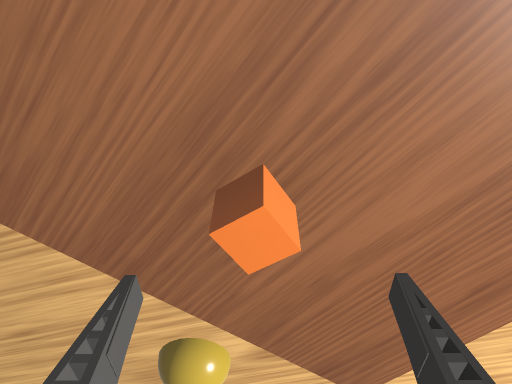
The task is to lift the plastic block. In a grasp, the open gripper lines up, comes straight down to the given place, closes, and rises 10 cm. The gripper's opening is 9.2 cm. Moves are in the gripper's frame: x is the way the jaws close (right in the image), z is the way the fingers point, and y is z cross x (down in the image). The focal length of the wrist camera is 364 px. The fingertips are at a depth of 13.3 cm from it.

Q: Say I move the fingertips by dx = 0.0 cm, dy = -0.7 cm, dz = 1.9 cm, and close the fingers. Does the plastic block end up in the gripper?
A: Yes.
